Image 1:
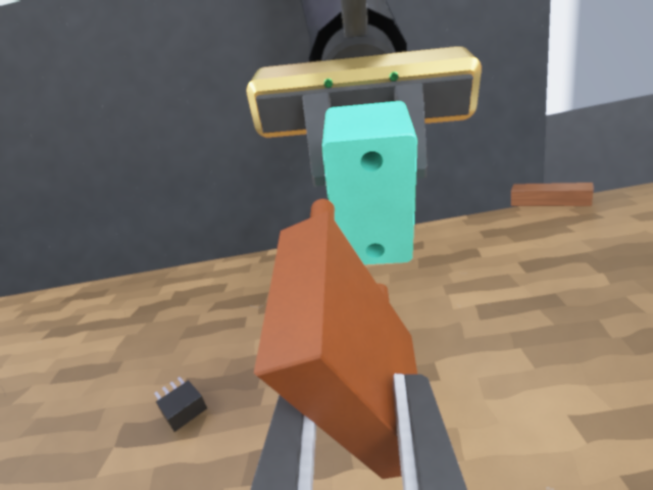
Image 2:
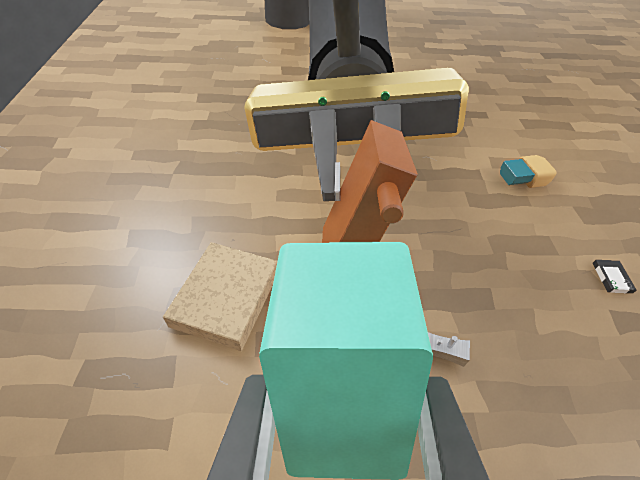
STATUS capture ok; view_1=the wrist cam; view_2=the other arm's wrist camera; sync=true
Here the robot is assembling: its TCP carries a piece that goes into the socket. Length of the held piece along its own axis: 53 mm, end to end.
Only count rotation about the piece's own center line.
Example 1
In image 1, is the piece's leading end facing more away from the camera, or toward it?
Away
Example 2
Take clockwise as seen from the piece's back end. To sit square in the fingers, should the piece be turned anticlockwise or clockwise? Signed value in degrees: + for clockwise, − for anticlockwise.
25
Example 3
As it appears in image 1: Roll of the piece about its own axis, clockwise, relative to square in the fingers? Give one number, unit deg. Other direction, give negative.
-25
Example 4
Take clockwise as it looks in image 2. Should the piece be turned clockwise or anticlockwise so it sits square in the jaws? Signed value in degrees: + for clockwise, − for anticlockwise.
-25
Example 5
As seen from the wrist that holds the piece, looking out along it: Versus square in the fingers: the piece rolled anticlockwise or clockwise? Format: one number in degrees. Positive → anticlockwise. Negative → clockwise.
25
